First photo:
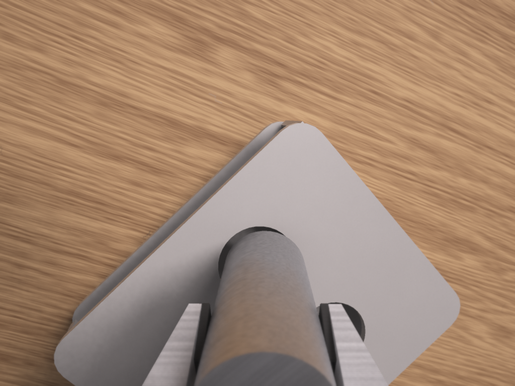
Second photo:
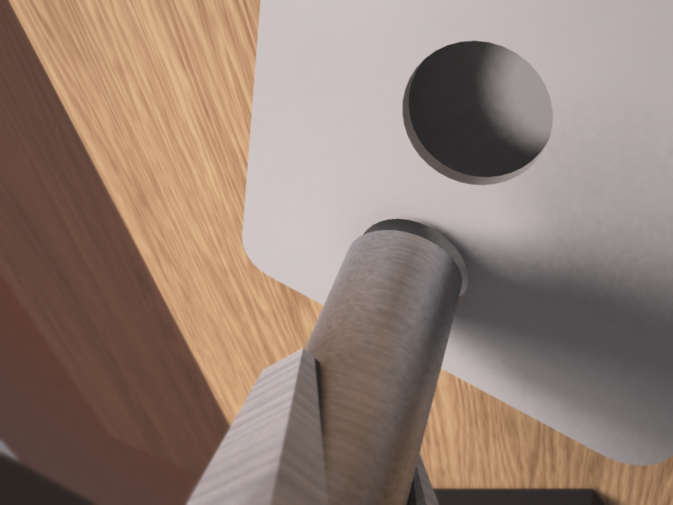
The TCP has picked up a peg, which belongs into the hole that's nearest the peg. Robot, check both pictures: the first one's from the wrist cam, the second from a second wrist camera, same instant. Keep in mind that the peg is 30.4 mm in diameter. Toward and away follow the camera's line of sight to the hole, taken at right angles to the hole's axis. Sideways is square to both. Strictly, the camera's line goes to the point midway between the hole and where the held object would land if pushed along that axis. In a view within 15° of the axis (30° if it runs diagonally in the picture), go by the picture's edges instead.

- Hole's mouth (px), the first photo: [257, 264]
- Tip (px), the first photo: [264, 269]
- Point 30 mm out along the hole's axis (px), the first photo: [275, 297]
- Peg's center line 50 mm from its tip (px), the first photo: [264, 342]
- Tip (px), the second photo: [402, 272]
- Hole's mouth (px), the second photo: [410, 268]
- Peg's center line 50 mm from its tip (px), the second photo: [339, 456]
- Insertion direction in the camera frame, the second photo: [0.46, -0.59, 0.66]
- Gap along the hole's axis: 4.3 mm
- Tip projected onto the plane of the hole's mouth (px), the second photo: [408, 262]
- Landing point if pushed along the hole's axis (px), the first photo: [262, 265]
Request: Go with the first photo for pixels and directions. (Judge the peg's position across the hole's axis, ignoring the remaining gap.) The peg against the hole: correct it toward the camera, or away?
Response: toward the camera
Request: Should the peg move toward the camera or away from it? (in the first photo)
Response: toward
